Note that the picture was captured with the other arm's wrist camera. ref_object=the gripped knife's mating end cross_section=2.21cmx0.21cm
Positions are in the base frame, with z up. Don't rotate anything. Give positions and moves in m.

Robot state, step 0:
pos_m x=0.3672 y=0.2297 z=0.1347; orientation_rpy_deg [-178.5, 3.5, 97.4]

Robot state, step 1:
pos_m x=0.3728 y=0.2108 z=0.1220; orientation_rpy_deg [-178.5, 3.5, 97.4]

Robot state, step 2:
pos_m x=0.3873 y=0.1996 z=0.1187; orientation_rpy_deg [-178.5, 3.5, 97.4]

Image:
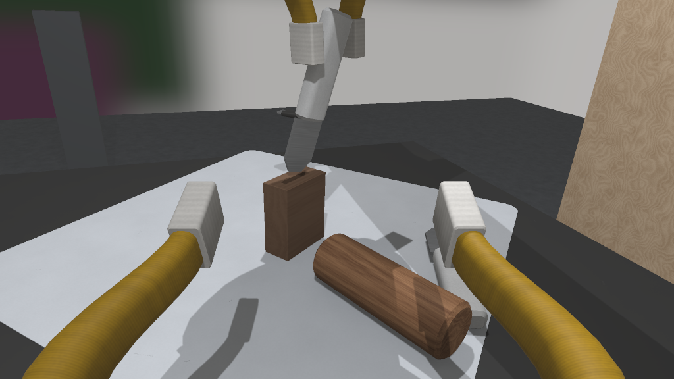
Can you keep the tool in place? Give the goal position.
x=0.3873 y=0.1996 z=0.1187
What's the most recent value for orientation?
[-178.5, 3.5, 97.4]
